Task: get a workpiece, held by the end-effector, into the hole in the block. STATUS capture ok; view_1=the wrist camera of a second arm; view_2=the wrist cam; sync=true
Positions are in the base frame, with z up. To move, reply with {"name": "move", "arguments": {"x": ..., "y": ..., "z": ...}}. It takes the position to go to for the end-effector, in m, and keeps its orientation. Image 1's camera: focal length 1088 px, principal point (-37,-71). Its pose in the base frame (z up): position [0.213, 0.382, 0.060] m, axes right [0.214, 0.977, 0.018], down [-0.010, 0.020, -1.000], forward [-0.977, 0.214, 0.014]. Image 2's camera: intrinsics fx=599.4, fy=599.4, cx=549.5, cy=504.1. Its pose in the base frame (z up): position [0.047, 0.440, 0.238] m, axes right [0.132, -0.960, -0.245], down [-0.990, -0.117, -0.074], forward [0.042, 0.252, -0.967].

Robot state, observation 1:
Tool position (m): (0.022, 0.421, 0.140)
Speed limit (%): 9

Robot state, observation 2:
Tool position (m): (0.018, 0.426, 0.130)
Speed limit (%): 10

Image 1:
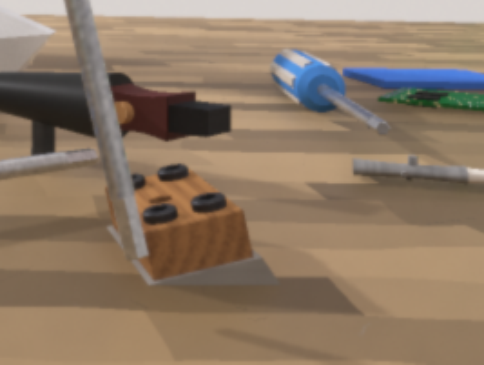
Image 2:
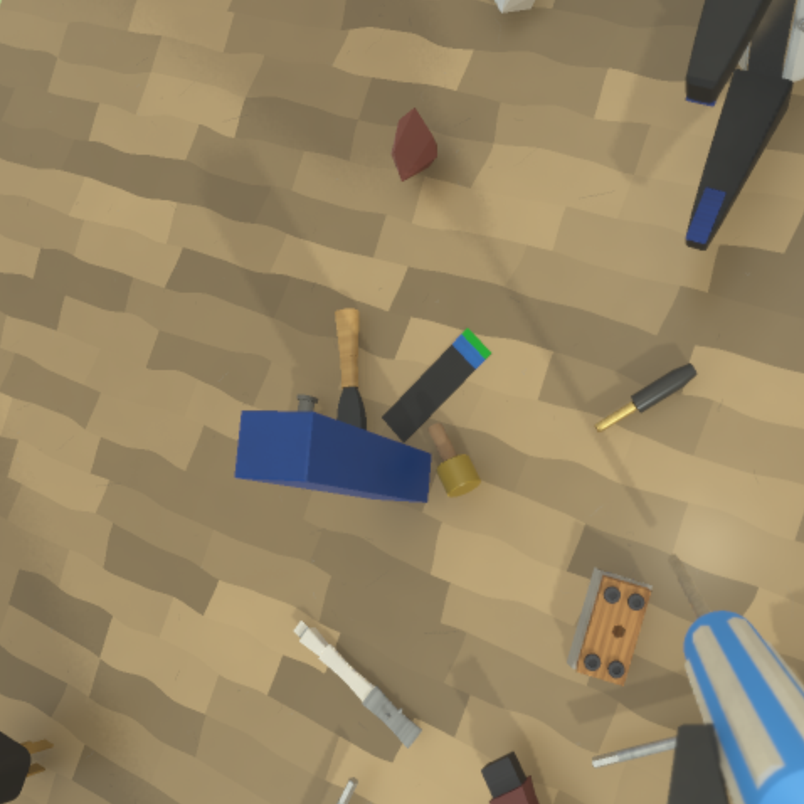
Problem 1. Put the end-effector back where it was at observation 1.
{"name": "move", "arguments": {"x": 0.022, "y": 0.421, "z": 0.140}}
